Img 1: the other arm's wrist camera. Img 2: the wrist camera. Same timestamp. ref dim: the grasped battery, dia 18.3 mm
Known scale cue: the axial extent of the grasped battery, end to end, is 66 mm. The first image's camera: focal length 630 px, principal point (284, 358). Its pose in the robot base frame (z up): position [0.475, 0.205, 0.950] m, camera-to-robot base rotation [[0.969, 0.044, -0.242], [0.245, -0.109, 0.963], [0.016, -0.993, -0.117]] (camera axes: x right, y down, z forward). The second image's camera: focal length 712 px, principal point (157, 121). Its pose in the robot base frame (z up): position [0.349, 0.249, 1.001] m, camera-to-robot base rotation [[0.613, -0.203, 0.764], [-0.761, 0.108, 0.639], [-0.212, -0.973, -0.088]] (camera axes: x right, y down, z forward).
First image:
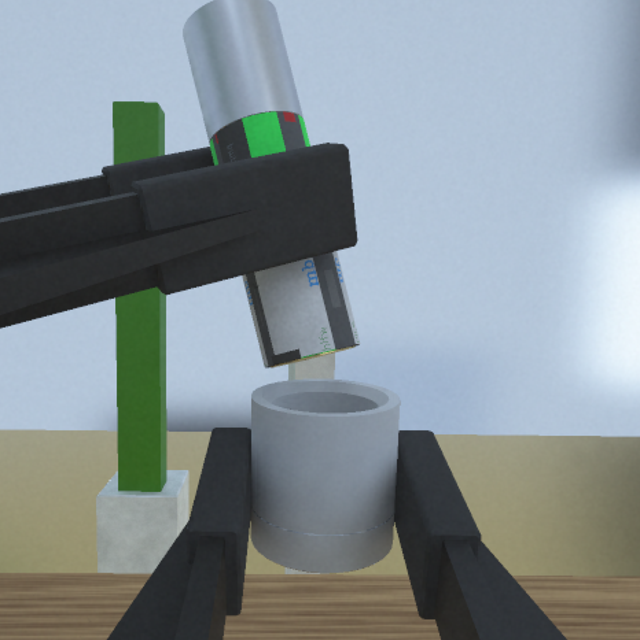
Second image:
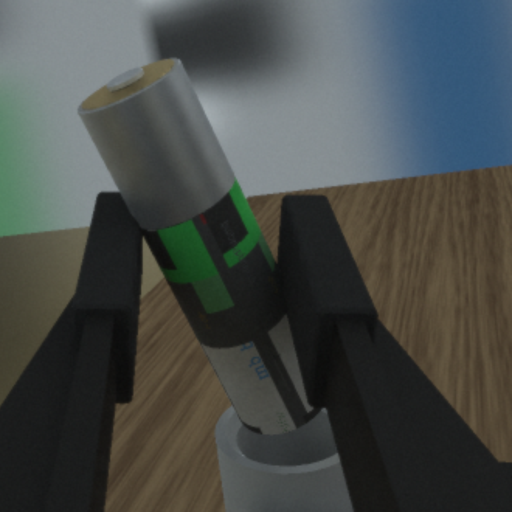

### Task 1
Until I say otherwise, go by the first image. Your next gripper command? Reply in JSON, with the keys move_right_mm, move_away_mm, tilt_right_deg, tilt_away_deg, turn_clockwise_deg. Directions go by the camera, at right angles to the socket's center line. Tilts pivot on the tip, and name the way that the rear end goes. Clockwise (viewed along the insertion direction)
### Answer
{"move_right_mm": 2.5, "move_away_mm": 0.9, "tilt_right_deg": 15, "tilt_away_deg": -12, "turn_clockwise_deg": 0}
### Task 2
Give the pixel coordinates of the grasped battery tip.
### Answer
(312, 357)
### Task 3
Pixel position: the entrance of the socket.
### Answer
(325, 395)
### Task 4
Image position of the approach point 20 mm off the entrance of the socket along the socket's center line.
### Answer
(328, 290)
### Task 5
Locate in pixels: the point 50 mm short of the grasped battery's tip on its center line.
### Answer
(248, 100)
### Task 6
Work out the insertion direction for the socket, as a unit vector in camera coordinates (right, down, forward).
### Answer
[-0.01, 0.98, 0.20]
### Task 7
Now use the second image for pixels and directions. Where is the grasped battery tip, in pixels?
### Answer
(284, 396)
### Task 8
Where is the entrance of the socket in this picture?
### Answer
(288, 426)
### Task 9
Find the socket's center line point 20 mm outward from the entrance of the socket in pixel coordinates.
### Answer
(276, 325)
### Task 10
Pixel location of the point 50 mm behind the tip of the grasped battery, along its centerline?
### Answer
(167, 163)
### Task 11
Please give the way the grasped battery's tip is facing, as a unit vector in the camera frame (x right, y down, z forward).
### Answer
[0.43, 0.87, 0.25]
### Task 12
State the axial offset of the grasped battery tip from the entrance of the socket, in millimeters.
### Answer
7.4 mm
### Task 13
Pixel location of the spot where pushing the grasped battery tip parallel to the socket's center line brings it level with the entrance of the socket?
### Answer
(289, 434)
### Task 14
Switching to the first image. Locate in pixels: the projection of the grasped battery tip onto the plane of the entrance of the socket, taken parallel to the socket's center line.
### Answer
(311, 396)
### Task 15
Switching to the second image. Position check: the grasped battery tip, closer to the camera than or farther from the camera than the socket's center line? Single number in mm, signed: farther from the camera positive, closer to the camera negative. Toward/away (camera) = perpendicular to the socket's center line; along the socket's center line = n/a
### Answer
-2.6
